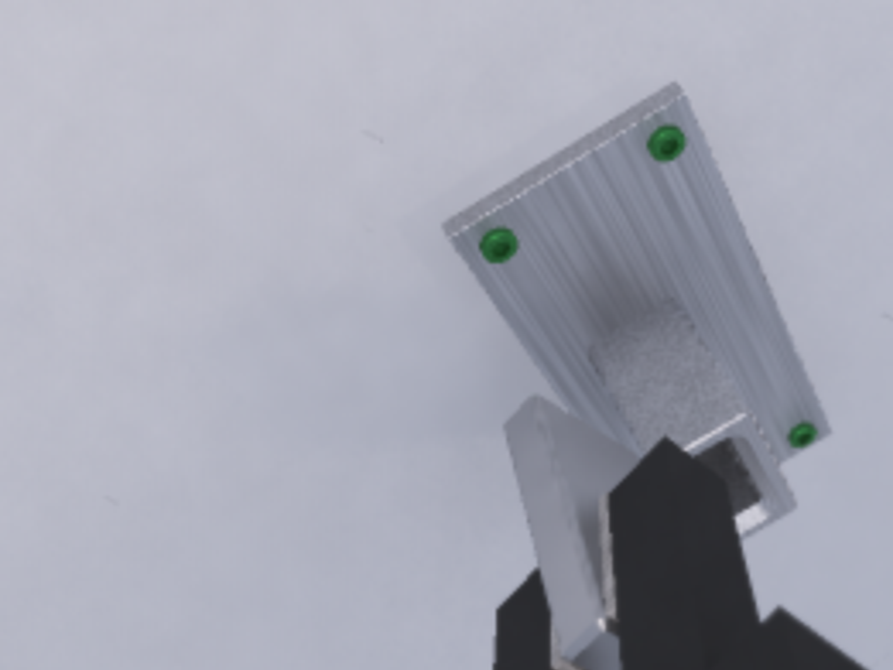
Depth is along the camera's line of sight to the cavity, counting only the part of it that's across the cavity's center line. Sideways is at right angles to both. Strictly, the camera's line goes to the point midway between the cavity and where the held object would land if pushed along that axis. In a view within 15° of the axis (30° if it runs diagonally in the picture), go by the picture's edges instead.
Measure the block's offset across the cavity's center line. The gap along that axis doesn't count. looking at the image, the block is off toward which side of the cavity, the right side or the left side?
the left side
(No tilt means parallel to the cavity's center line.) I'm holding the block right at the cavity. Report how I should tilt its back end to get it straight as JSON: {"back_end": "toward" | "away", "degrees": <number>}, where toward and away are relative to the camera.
{"back_end": "away", "degrees": 13}
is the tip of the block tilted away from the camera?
yes
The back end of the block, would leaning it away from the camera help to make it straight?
Yes
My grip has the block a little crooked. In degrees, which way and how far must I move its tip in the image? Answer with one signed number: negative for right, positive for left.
5°
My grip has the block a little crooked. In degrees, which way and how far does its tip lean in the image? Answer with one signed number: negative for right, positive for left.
-5°
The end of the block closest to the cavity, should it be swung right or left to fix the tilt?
It should be swung left.
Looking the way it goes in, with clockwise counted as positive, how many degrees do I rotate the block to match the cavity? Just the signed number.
+23
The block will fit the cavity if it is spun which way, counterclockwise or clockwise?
clockwise
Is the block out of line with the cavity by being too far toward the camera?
Yes
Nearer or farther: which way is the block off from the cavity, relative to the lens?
Nearer
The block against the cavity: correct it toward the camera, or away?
away
